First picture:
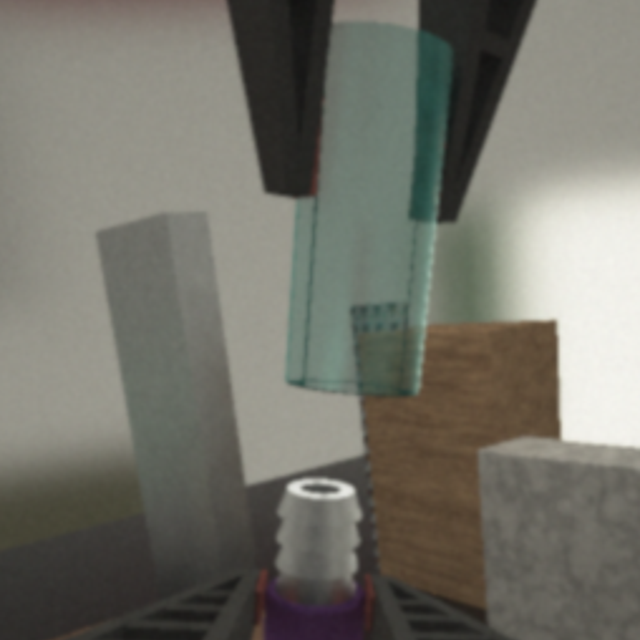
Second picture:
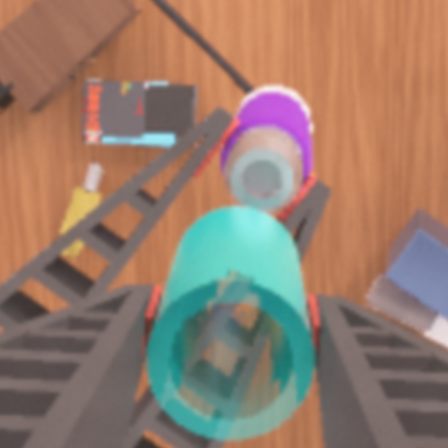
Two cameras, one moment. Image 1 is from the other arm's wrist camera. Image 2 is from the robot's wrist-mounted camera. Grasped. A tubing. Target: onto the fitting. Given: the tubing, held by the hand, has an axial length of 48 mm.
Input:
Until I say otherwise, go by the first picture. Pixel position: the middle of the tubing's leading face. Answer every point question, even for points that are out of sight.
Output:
(351, 387)

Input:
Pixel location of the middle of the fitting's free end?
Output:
(321, 488)

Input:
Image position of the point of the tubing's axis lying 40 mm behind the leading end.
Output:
(374, 106)

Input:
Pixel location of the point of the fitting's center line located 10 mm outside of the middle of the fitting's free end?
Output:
(324, 432)

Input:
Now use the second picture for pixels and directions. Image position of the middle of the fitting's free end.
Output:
(262, 179)

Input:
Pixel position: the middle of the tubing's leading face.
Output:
(236, 266)

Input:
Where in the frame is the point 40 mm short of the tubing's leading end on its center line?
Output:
(232, 342)

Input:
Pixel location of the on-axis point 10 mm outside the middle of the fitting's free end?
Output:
(260, 190)

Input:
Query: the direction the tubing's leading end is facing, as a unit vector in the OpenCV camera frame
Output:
[-0.03, -0.19, 0.98]

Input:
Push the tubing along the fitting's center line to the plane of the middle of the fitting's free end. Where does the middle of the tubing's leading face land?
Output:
(243, 238)

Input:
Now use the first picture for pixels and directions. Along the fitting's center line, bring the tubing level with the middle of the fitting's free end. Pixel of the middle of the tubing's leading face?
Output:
(344, 508)

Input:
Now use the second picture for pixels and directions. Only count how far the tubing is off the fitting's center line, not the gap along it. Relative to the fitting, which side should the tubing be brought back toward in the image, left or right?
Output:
Right

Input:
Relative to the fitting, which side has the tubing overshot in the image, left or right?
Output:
Left

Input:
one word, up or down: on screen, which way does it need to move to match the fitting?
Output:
up

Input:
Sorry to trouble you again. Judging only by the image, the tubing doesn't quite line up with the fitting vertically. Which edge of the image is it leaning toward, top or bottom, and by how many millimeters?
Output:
Bottom, 11 mm

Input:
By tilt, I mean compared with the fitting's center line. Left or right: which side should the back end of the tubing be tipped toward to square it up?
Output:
Left

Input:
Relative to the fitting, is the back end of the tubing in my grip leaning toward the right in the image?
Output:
Yes

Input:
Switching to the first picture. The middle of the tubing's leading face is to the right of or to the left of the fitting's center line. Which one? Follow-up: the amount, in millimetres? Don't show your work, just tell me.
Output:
right, 4 mm

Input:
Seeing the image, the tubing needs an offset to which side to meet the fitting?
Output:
The left
